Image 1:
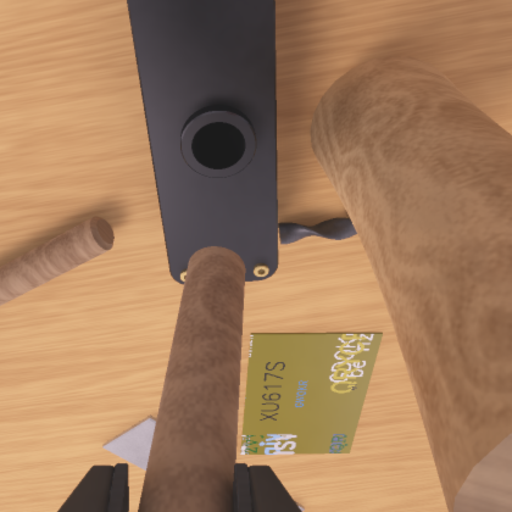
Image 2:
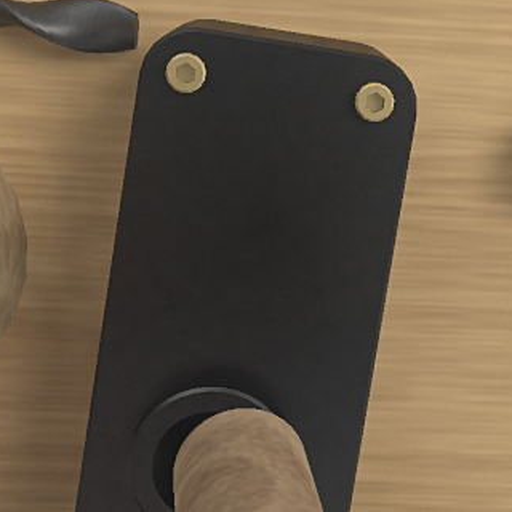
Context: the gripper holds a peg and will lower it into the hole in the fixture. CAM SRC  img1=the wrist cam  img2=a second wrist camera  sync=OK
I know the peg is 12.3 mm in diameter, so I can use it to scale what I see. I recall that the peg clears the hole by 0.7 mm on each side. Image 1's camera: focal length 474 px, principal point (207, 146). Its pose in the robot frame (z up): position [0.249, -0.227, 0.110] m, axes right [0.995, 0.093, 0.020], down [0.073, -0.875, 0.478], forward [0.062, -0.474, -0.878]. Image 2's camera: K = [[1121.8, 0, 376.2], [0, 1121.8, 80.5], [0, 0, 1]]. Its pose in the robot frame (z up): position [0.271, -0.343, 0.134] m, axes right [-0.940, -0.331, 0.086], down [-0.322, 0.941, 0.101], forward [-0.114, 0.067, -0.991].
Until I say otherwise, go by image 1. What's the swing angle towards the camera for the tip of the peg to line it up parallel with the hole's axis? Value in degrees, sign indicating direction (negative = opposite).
1
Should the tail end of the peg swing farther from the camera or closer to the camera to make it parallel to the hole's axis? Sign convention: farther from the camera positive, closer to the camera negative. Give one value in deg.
1
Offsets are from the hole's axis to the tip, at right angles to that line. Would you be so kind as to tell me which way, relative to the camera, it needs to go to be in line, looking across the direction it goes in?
Toward the camera
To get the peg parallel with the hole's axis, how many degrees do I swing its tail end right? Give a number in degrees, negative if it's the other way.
7
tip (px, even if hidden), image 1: (217, 264)
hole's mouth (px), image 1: (218, 146)
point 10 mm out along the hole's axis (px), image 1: (220, 166)
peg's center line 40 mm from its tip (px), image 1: (193, 455)
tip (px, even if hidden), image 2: (239, 463)
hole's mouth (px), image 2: (210, 467)
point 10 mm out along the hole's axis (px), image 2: (204, 507)
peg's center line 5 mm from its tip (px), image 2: (244, 489)
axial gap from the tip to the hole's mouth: 28 mm
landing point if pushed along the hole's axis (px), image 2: (247, 360)
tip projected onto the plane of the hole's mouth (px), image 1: (213, 191)
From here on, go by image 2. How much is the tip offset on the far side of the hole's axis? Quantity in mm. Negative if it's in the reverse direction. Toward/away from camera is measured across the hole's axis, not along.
-14
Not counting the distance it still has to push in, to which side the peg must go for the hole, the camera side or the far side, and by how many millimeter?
To the far side, 14 mm.
